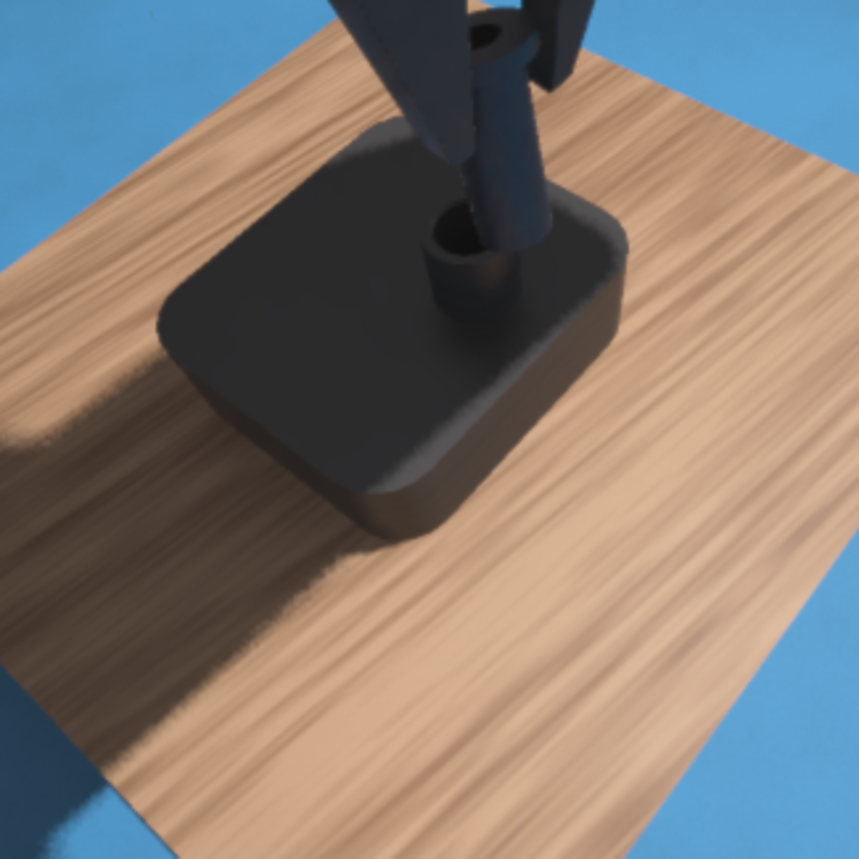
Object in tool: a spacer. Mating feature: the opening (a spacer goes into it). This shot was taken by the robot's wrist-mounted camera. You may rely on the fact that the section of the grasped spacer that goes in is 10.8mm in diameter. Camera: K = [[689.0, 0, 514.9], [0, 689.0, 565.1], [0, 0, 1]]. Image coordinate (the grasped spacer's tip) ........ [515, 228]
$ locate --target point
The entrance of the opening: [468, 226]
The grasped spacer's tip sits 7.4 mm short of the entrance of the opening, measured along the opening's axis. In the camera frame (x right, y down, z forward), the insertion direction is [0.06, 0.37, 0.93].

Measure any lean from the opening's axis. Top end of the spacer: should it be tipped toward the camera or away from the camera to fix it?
toward
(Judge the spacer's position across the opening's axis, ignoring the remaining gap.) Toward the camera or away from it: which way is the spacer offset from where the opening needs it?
Toward
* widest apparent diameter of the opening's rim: 71 px
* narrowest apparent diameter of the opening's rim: 52 px
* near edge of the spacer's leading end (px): [517, 250]
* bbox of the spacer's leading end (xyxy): [478, 205, 552, 252]
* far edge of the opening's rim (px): [465, 200]
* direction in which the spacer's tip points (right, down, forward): [0.20, 0.52, 0.83]
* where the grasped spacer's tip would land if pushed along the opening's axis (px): [518, 268]
